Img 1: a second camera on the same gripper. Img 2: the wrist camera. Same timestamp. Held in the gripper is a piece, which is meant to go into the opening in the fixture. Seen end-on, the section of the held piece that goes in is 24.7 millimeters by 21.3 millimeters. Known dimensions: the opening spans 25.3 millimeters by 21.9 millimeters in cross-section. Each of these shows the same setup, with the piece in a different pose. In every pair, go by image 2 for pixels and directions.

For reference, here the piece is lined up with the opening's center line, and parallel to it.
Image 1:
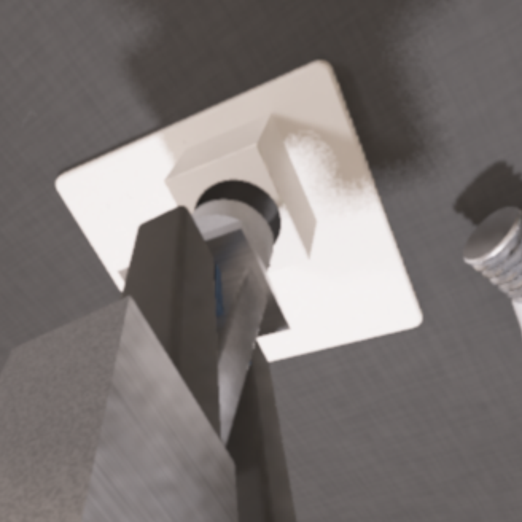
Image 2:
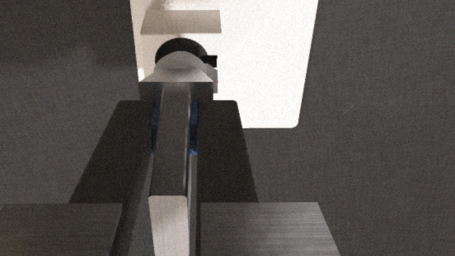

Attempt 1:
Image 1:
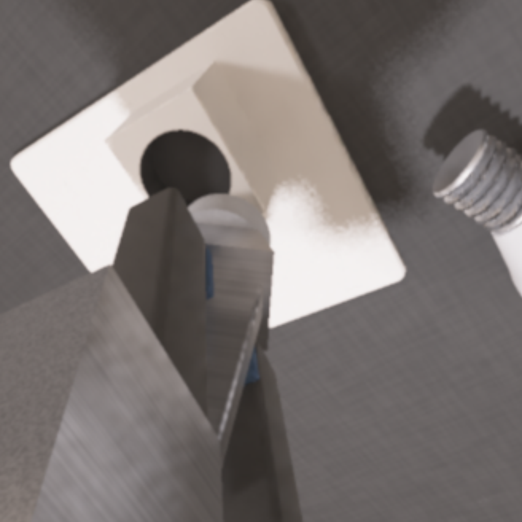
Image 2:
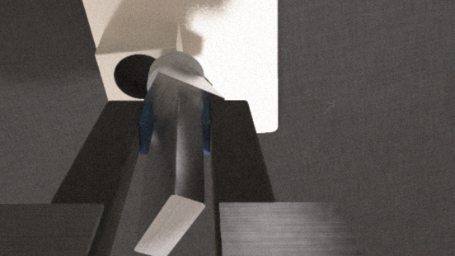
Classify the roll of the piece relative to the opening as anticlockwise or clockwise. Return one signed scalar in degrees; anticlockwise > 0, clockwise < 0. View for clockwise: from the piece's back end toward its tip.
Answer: -33

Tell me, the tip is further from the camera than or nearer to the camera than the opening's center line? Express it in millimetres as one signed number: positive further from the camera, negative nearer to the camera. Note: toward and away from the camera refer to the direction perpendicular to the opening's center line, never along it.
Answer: -7

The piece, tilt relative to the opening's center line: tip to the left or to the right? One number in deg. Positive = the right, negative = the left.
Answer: -1
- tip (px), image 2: (177, 68)
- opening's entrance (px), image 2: (141, 77)
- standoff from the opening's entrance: 0 mm

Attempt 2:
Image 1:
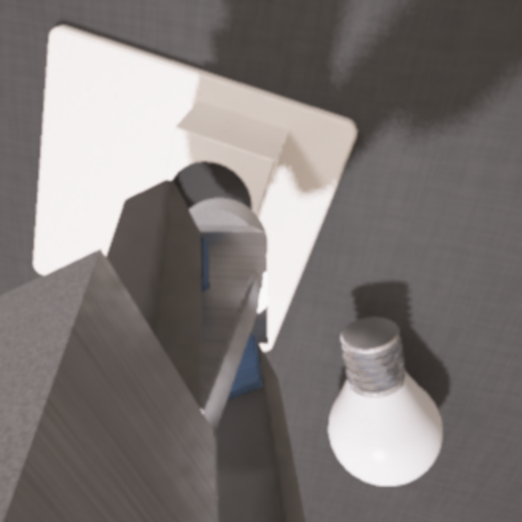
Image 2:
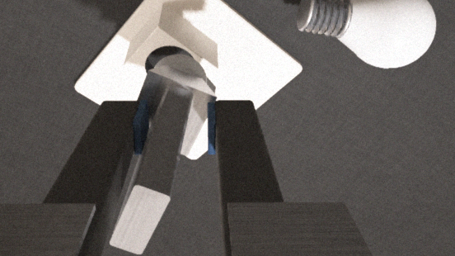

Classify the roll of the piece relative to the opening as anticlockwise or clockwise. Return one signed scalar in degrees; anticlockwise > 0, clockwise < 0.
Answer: 19

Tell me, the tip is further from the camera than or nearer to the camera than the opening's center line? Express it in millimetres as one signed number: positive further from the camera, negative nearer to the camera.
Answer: -6

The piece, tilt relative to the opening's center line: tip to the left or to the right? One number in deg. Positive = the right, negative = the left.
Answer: 6
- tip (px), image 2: (181, 71)
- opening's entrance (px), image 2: (170, 67)
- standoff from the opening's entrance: 10 mm

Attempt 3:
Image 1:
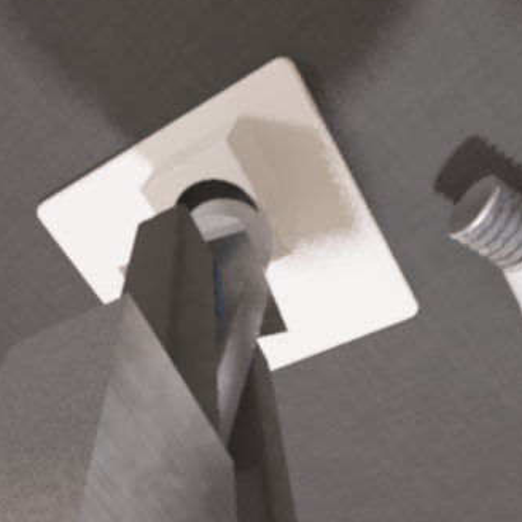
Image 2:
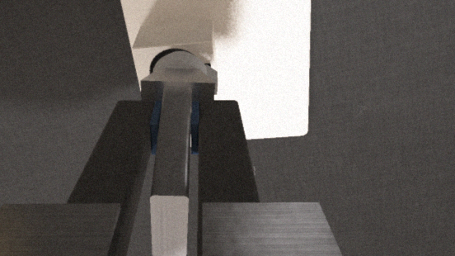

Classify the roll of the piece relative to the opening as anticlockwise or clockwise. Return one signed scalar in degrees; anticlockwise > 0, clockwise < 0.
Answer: -9

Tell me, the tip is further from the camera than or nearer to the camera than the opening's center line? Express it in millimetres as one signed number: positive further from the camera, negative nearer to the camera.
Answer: -4

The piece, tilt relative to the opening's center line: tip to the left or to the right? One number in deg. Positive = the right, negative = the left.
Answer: -3
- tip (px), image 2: (180, 68)
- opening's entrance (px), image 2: (176, 72)
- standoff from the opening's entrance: 4 mm

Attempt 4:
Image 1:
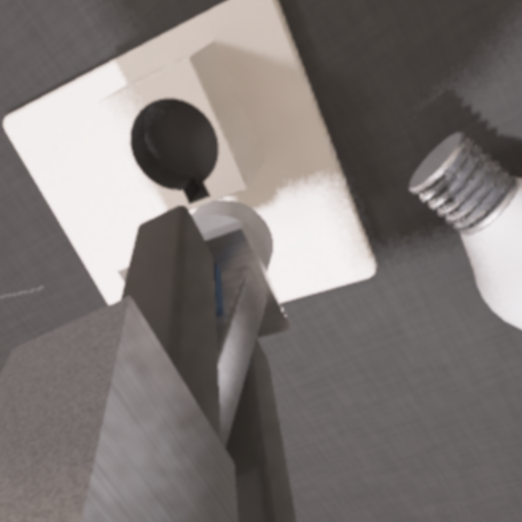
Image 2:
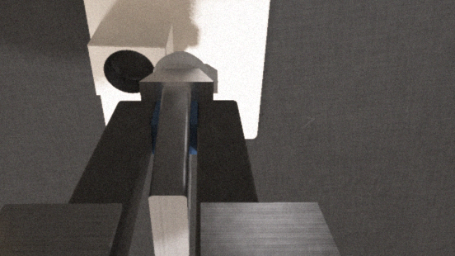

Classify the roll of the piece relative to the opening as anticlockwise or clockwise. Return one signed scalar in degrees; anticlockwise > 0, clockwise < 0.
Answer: 0

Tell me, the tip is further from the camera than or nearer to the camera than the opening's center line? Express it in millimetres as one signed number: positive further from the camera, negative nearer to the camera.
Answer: -13

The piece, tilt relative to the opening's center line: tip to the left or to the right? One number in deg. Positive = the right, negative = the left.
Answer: -3
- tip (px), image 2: (181, 68)
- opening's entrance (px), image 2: (129, 72)
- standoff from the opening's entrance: 6 mm

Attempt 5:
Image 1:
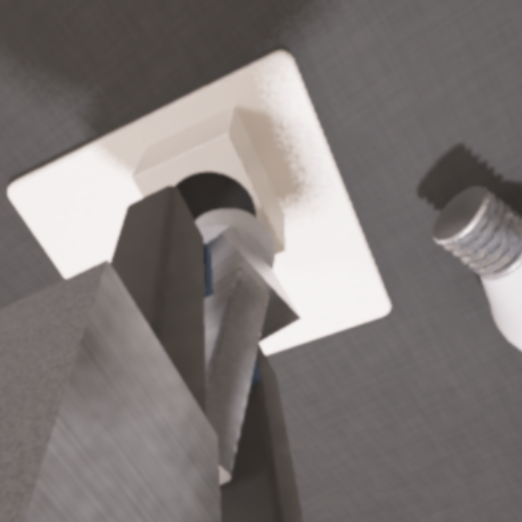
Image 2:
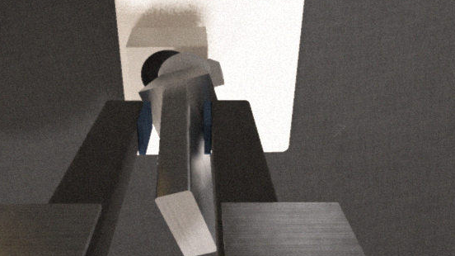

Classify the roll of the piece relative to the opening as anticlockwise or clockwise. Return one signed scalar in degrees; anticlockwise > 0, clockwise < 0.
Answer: 16

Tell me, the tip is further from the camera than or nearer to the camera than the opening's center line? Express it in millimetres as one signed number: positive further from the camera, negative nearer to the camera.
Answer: -4

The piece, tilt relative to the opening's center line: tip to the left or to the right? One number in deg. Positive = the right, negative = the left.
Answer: -1
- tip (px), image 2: (185, 69)
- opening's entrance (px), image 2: (168, 75)
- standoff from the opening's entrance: 1 mm
